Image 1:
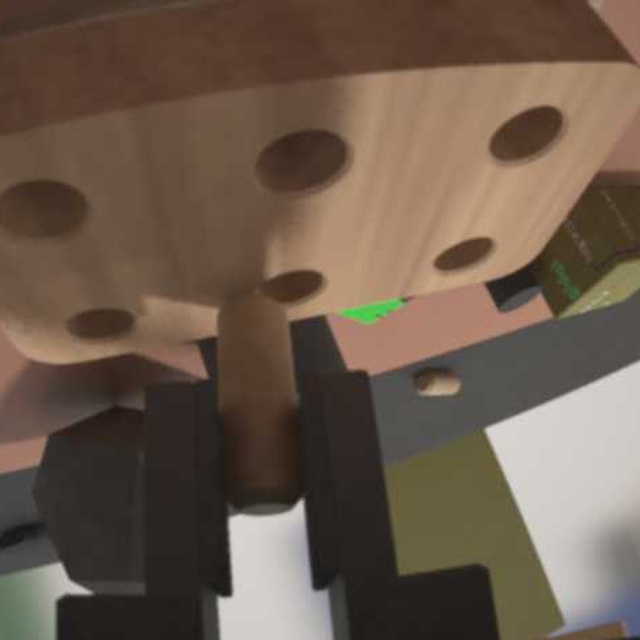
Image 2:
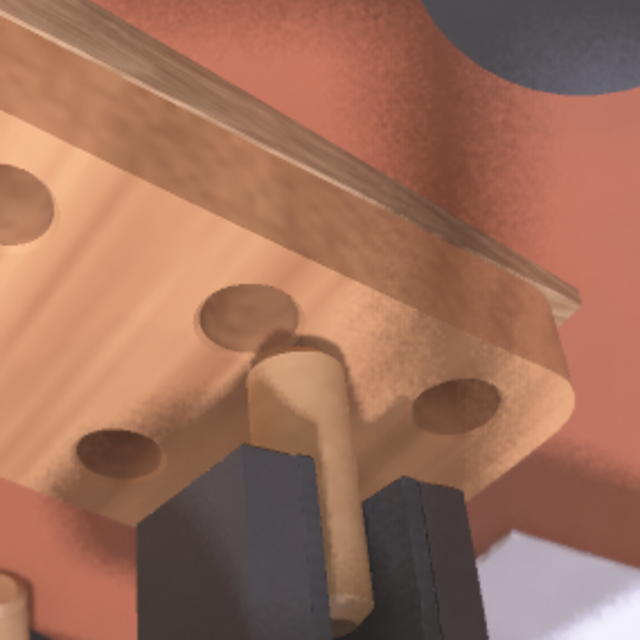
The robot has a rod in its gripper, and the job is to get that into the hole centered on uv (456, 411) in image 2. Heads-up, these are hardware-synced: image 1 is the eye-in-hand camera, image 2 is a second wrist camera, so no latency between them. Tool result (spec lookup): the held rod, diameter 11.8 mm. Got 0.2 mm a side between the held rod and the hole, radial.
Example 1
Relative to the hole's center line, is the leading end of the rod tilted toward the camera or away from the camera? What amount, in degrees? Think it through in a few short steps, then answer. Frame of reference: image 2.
Leading end at (293,363)
10 mm back along its center line: (301,434)
If it were straight, that would be at (295,427)
The difference has a component of 9.1 px away from the camera
At about 5.24 px/mm, that's 9.1 / 5.24 = 1.7 mm
Its rear end leans asin(1.7 / 10) = 10° that way, so its leading end points toward the camera
So: Toward, 10°

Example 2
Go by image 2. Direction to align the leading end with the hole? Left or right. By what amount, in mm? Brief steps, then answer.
Leading end at (293,363), hole at (456,411)
Gap along the axis ≈ 2.2 mm
Pushed straight in, it lands at (293,350)
Its miss has a component of 155.8 px left
Scale that way ≈ 7.78 px/mm
Offset = 155.8 / 7.78 = 20.0 mm
So: Right, 20.0 mm

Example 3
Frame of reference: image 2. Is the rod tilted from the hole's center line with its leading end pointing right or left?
Left

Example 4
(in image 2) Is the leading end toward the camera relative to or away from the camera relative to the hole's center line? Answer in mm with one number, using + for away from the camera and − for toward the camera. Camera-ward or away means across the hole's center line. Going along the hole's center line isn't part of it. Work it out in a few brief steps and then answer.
Image 2: leading end at (293,363), hole at (456,411)
Image 1: leading end at (251,306), hole at (100,327)
Let g be the gap along the axis, d the offset away from image 2's camera, and s the offset to the right in image 2
s ≈ -20.0 mm
In image 2 it looks -9.4 mm out along the axis: 0.79 g + 0.61 d + 0.05 s = -9.4
In image 1 it looks -0.8 mm out along the axis: 0.9 g - 0.27 d + 0.35 s = -0.8
Solving: g = 2.0 mm, d = -16.3 mm
So: -16.3
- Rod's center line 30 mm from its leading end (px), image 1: (263,482)
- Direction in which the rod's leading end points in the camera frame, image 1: [-0.08, -0.84, 0.53]
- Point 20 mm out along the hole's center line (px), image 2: (476,536)
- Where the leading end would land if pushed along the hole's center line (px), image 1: (248,295)
